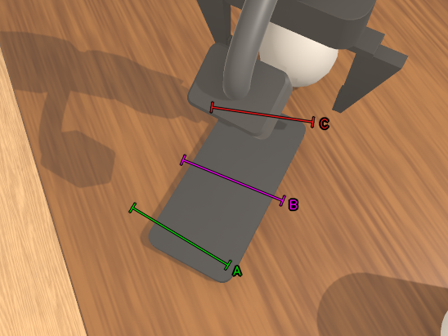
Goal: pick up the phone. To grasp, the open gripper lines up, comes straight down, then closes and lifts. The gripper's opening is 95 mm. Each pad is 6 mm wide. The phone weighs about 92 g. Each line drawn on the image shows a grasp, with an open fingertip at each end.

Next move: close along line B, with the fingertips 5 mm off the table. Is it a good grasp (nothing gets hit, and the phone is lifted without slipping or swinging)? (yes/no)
yes
